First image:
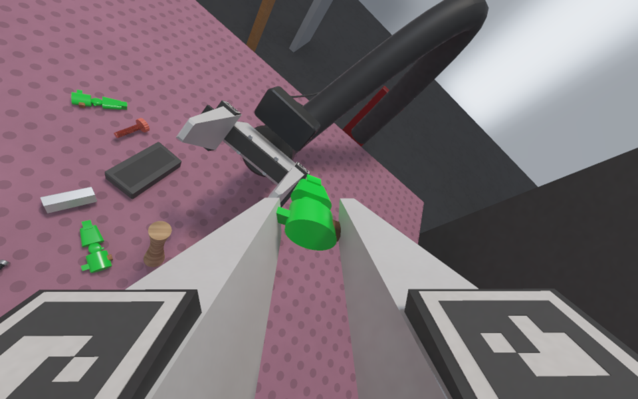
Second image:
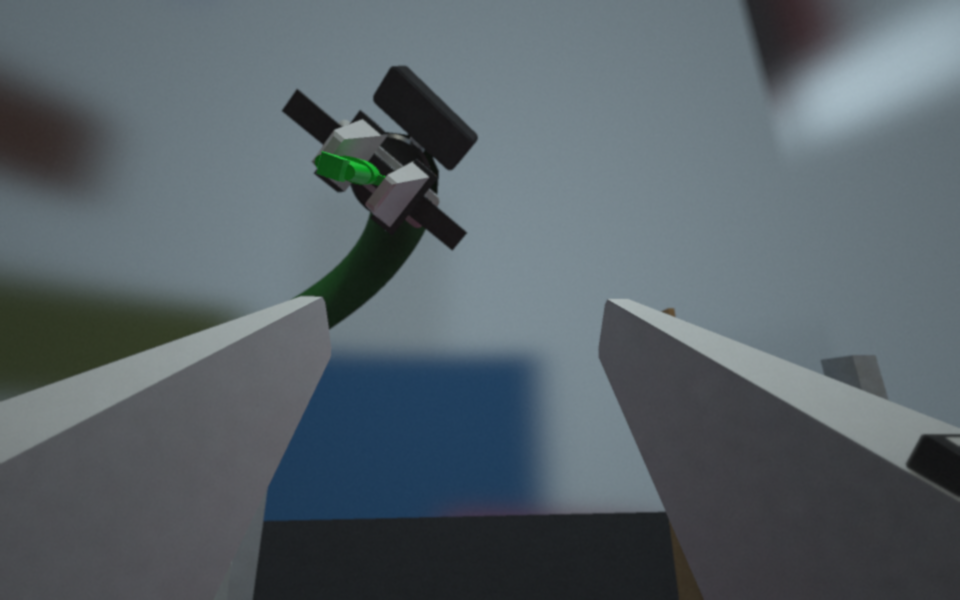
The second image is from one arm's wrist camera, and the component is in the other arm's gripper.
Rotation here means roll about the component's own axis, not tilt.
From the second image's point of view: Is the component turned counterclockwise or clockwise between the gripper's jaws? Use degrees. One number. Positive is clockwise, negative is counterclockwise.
-21

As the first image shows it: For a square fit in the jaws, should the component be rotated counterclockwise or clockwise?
counterclockwise
